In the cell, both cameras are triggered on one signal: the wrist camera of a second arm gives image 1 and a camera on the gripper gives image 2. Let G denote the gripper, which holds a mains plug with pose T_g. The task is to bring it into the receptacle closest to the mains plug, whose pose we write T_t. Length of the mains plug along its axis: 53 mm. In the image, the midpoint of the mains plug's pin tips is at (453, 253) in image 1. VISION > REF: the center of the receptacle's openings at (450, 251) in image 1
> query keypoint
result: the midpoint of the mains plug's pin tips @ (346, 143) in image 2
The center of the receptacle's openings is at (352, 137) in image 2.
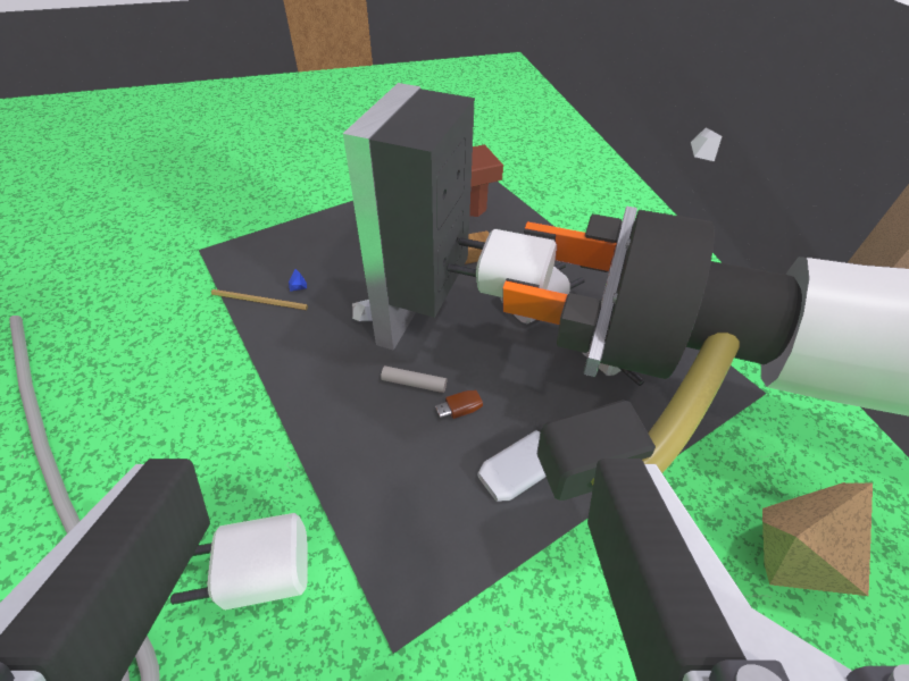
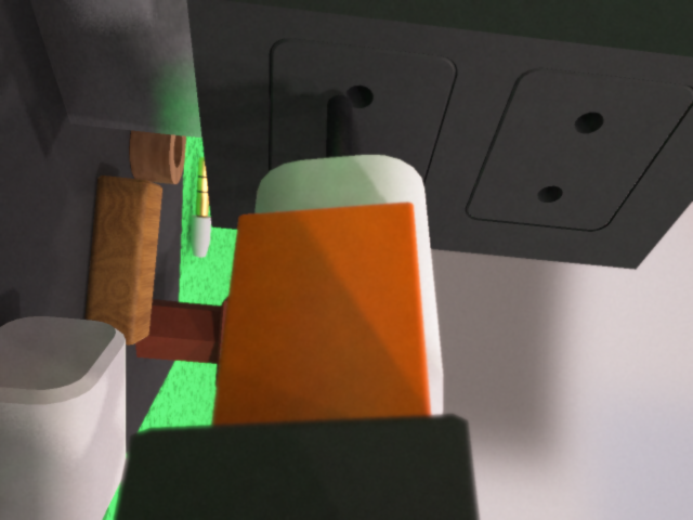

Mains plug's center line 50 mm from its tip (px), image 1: (542, 272)
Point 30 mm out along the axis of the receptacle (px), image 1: (502, 264)
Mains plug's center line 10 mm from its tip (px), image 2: (346, 183)
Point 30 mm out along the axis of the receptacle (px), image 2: (345, 267)
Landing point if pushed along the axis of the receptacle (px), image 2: (346, 136)
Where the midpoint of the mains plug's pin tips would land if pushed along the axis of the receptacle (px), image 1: (450, 253)
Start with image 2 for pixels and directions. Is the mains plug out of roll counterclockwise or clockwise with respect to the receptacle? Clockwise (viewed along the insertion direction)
Counterclockwise
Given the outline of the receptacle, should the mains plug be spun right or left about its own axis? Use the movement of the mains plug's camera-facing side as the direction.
Right
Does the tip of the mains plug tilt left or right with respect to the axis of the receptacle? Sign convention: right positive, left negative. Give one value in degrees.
-2
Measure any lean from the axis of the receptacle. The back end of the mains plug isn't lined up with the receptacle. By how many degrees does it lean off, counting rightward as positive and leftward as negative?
+2°
